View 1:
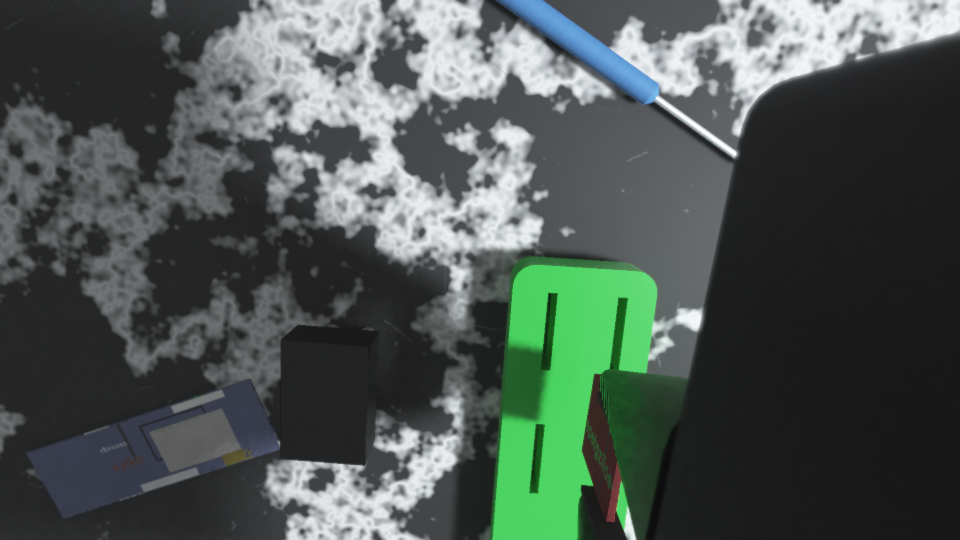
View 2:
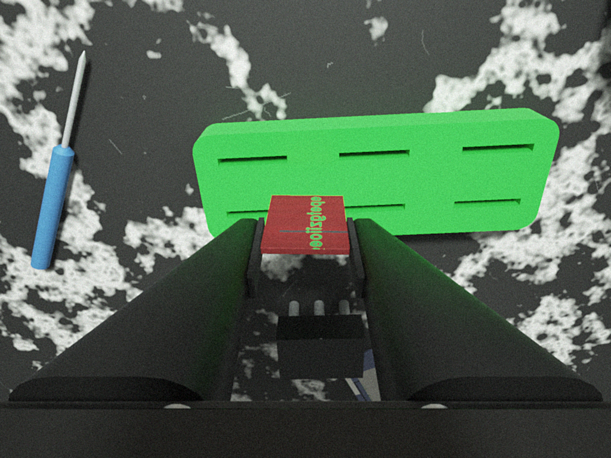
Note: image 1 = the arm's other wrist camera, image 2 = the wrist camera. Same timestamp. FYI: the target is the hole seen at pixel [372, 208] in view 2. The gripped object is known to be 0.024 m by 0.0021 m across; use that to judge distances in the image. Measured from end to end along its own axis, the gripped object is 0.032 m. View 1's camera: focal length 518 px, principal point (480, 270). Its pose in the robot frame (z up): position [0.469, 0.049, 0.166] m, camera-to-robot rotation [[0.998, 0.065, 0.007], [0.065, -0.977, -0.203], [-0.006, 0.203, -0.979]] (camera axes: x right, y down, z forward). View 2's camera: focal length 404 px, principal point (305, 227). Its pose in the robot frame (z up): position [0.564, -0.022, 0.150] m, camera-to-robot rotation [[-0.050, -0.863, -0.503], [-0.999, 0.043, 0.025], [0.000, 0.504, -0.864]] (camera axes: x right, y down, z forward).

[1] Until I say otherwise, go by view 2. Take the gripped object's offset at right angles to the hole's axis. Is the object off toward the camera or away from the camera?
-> toward the camera

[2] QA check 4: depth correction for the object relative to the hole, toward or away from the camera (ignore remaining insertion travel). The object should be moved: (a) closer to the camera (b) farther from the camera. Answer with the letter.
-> b

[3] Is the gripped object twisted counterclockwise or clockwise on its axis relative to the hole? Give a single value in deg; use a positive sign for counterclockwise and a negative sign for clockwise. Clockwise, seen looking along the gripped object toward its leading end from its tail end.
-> -2.9

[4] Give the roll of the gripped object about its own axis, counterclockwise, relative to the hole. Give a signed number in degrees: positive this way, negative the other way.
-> -2.9

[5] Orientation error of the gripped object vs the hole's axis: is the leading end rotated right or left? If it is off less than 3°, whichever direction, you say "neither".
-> neither
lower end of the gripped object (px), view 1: (591, 412)
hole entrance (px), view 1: (536, 459)
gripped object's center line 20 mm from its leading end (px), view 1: (606, 448)
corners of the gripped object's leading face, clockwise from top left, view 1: (593, 373), (601, 373), (588, 450), (581, 450)
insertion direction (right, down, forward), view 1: [0.01, -0.20, 0.98]
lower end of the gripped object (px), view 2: (307, 197)
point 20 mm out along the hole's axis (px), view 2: (380, 235)
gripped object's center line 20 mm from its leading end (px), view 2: (305, 228)
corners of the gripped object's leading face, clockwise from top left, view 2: (271, 194), (343, 195), (342, 201), (271, 200)
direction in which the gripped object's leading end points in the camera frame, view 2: [0.02, -0.52, 0.86]
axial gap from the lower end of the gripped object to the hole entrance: 13.4 mm
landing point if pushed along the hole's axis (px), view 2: (307, 181)
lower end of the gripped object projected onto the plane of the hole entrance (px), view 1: (582, 392)

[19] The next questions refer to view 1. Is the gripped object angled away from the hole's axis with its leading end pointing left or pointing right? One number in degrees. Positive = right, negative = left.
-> +0.2

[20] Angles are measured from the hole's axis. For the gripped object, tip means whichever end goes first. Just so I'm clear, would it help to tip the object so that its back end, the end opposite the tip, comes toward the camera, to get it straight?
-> No

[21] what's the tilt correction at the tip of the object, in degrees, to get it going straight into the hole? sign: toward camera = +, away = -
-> +1.5°
